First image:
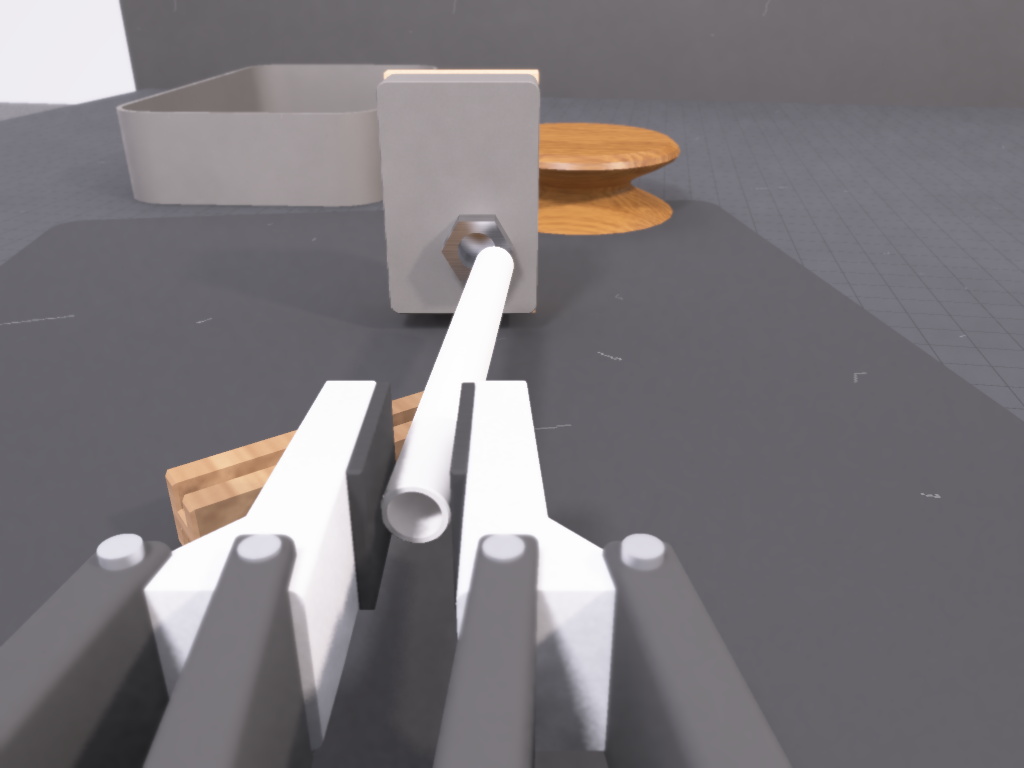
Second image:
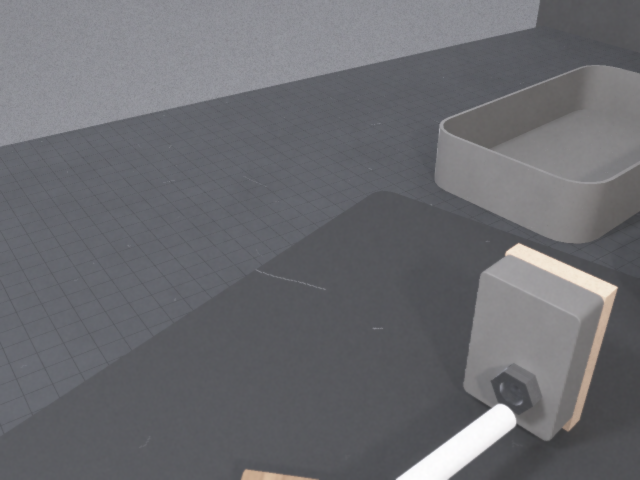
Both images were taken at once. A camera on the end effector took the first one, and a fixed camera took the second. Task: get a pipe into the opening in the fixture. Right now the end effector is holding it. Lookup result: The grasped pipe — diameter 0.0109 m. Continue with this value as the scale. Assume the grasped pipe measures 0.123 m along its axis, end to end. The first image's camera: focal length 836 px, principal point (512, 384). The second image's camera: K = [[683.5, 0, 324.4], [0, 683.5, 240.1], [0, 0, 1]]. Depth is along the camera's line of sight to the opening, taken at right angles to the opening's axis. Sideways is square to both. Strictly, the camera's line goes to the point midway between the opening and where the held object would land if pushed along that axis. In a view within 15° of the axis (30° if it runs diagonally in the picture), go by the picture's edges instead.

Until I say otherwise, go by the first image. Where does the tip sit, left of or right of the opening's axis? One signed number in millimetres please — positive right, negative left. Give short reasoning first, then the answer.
Tip at (494, 265), opening at (476, 251)
Gap along the axis ≈ 13.5 mm
Pushed straight in, it lands at (495, 251)
Its miss has a component of 18.2 px right
Scale that way ≈ 3.36 px/mm
Offset = 18.2 / 3.36 = 5.4 mm
=> +5.4
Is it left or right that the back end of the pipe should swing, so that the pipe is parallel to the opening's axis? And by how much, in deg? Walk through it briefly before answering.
Tip at (494, 265)
50 mm back along its center line: (473, 332)
If it were straight, that would be at (490, 333)
The difference has a component of 17.3 px left
At about 4.35 px/mm, that's 17.3 / 4.35 = 4.0 mm
Its back end leans asin(4.0 / 50) = 5° that way, so its tip points right
=> 5° right
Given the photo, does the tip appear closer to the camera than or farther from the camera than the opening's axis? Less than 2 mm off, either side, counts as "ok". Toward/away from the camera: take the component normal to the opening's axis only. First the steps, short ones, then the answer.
The first image: tip at (494, 265), opening at (476, 251)
The second image: tip at (504, 416), opening at (511, 393)
Let g be the gap along the axis, d the offset away from the first image's camera, and s the offset to the right in the first image
s ≈ 5.4 mm
In the first image it looks 3.2 mm out along the axis: 0.3 g + 0.95 d - 0.03 s = 3.2
In the second image it looks 8.5 mm out along the axis: 0.75 g + 0.63 d - 0.21 s = 8.5
Solving: g = 13.4 mm, d = -0.7 mm
=> ok
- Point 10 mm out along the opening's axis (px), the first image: (475, 262)
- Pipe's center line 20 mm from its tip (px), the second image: (473, 440)
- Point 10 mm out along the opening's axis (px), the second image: (498, 405)
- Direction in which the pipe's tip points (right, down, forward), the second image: [0.77, -0.33, 0.55]
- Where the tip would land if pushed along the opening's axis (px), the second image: (522, 399)
